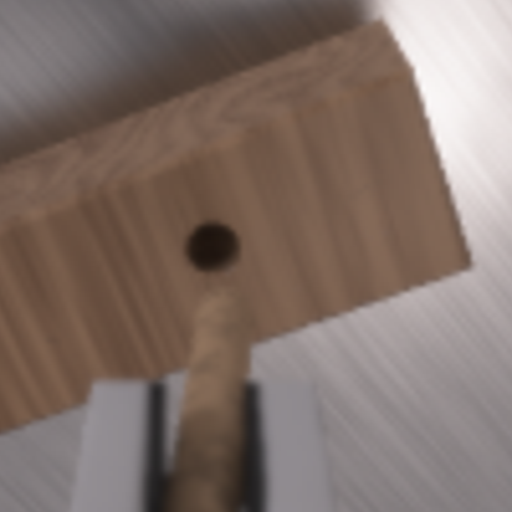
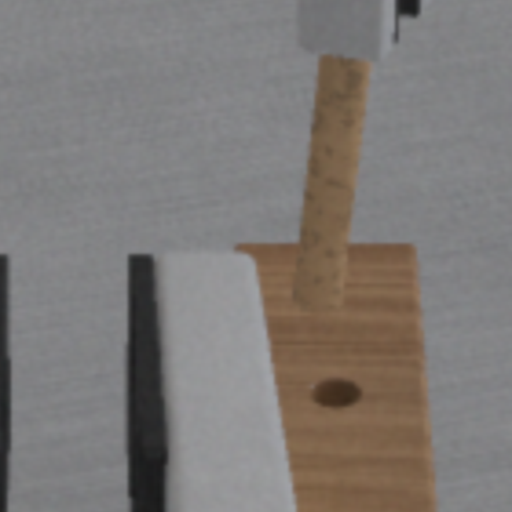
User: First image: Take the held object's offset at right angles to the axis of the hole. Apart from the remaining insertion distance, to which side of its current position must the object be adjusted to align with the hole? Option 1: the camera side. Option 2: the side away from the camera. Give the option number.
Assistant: 1

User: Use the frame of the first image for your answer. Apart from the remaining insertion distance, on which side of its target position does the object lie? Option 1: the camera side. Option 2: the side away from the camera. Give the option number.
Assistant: 2

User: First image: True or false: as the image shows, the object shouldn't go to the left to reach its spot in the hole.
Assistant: False

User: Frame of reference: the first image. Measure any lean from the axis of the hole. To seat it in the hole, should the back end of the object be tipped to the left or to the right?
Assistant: right

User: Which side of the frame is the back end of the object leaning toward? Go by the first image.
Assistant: Left

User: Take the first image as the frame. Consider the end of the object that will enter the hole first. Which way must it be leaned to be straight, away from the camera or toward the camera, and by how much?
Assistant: Toward the camera, 4°

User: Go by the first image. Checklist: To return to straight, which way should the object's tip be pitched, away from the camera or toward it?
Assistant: The tip should be pitched 4° toward the camera.
